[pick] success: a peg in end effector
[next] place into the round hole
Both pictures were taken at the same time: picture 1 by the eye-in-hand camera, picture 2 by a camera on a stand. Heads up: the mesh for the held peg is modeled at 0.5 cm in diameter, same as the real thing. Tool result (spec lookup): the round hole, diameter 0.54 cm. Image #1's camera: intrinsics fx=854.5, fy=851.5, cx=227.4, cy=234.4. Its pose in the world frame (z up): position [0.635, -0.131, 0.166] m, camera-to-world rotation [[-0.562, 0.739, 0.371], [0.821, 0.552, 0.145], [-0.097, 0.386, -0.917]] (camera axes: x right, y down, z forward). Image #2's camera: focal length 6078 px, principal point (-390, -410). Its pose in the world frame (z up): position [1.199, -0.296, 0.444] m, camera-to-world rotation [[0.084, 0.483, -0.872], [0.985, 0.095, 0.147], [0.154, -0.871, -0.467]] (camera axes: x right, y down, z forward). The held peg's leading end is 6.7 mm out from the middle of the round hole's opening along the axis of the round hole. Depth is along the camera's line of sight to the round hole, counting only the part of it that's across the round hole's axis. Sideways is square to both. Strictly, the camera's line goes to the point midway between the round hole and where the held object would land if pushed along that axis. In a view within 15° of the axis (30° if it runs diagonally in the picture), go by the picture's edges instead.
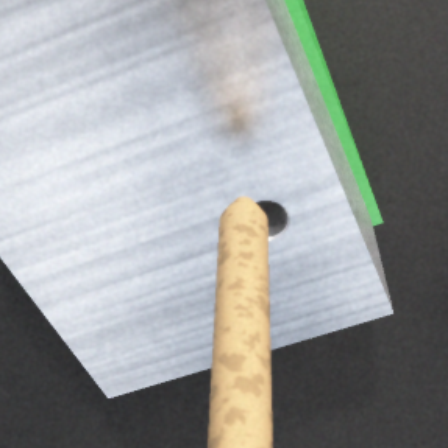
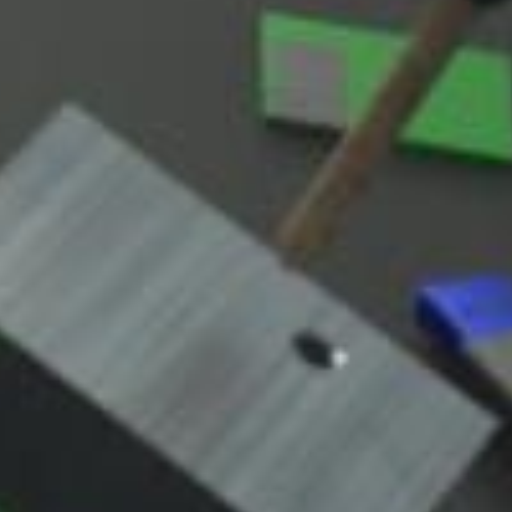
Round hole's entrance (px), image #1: (264, 221)
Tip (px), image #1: (243, 205)
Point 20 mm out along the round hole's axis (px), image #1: (274, 345)
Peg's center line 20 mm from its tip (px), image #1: (241, 343)
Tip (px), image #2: (287, 264)
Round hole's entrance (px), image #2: (315, 350)
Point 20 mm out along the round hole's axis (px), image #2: (401, 225)
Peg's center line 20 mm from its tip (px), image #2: (369, 141)
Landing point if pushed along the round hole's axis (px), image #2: (259, 306)
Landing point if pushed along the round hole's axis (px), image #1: (242, 169)
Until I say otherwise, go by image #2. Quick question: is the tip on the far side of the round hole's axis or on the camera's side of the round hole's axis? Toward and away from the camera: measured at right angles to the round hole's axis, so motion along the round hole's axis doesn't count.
Far side
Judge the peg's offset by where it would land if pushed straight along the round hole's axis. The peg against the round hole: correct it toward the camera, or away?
toward the camera
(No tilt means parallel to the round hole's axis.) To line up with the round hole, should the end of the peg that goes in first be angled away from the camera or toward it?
toward
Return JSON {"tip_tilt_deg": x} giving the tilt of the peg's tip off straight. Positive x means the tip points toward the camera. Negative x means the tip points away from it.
{"tip_tilt_deg": -2}
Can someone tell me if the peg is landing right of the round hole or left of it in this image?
It's landing left of it.
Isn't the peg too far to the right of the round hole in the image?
No
